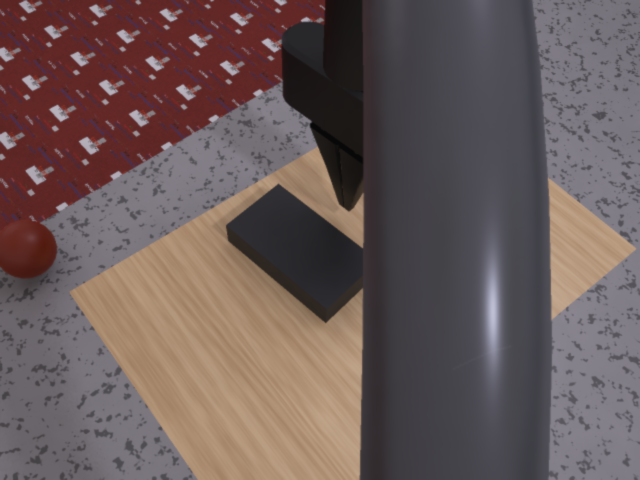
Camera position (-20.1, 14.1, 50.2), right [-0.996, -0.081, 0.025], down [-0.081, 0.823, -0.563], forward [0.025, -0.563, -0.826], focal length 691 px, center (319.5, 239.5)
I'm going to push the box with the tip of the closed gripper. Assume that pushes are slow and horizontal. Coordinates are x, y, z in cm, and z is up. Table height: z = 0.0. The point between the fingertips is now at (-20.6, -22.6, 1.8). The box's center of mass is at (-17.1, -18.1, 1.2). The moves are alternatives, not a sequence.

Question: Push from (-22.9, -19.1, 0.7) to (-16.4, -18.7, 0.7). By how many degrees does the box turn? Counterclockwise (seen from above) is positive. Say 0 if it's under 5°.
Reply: 0

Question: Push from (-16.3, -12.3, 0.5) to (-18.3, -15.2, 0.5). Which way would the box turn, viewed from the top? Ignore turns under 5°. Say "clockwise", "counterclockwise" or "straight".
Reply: counterclockwise

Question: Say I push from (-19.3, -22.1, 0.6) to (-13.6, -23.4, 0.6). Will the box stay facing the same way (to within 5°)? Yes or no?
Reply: No

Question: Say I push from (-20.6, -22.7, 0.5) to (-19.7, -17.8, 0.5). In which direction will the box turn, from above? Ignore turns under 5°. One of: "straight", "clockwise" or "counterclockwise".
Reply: clockwise

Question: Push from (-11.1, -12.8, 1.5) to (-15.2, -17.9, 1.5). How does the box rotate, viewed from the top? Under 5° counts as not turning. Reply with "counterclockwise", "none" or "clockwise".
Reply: clockwise

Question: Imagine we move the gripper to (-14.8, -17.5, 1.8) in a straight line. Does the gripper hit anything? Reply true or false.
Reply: true

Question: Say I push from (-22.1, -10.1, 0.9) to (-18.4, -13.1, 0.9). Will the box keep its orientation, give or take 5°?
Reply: No

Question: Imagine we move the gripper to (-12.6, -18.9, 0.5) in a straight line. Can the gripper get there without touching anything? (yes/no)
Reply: no
